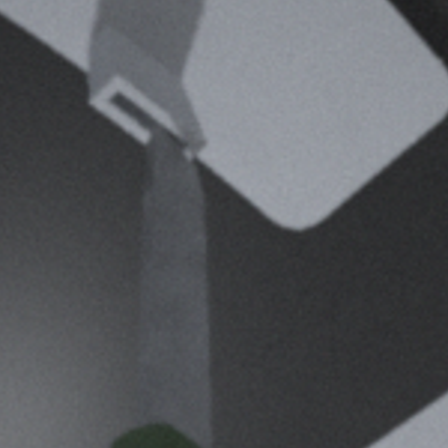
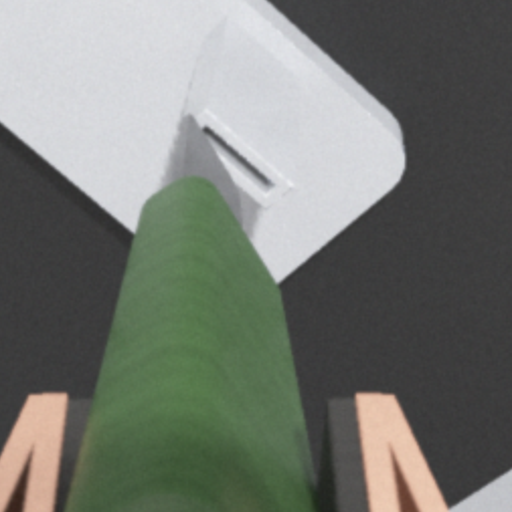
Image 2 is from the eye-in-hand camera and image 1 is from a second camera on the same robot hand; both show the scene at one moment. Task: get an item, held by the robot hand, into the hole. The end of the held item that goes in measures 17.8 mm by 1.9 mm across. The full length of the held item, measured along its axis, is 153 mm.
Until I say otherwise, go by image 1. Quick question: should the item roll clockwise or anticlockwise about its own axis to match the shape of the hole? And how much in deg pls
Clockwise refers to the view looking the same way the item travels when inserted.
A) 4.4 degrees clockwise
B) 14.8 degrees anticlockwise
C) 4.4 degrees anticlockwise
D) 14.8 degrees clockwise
B
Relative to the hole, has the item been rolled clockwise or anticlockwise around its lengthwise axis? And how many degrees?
14.8 degrees clockwise
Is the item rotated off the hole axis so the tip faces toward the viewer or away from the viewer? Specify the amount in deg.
15.8 degrees toward
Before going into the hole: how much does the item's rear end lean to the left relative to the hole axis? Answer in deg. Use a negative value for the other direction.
9.5
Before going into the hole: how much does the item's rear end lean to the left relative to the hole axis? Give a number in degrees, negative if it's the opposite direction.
9.5
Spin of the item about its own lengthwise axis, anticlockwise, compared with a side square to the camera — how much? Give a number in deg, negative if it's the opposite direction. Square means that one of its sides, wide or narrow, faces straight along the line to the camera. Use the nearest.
31.5
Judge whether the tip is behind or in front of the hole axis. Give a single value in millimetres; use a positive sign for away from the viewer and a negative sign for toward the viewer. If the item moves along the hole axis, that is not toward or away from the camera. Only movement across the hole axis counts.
5.4
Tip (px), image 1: [176, 146]
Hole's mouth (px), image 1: [150, 123]
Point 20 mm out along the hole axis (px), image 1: [158, 158]
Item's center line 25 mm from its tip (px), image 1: [176, 232]
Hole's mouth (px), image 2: [236, 161]
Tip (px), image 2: [210, 147]
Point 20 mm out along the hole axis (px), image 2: [227, 215]
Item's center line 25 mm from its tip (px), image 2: [210, 176]
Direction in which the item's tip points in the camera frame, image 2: [0.00, -0.05, 1.00]
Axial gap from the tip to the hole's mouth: 2.9 mm
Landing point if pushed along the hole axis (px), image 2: [212, 140]
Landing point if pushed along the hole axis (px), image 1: [174, 141]
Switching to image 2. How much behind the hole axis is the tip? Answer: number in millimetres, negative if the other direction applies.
-3.5
